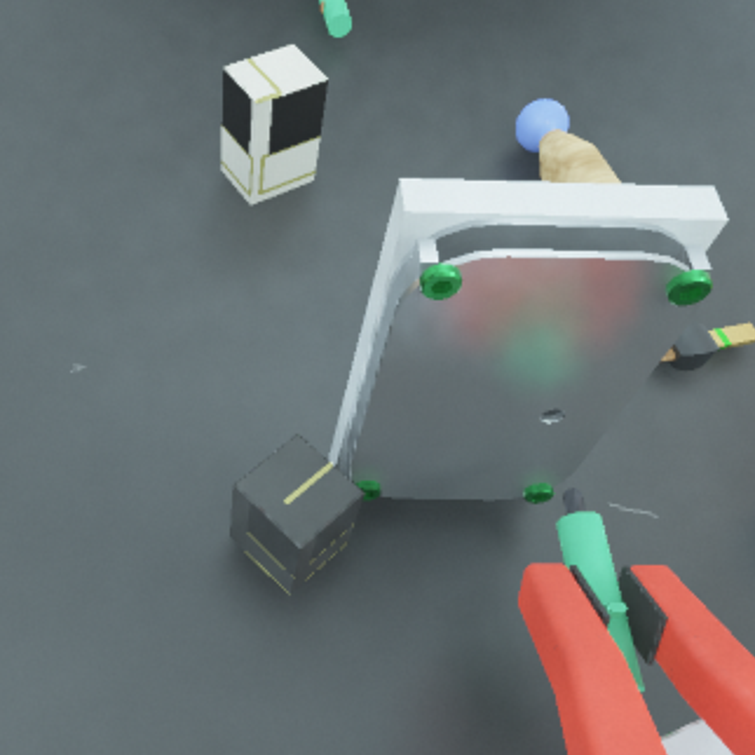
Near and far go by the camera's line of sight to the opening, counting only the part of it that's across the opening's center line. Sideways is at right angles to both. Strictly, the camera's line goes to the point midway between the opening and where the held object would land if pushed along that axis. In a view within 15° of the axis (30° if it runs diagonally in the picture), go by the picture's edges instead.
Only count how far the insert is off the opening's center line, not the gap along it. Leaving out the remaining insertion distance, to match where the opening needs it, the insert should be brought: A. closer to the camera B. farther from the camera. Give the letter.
A
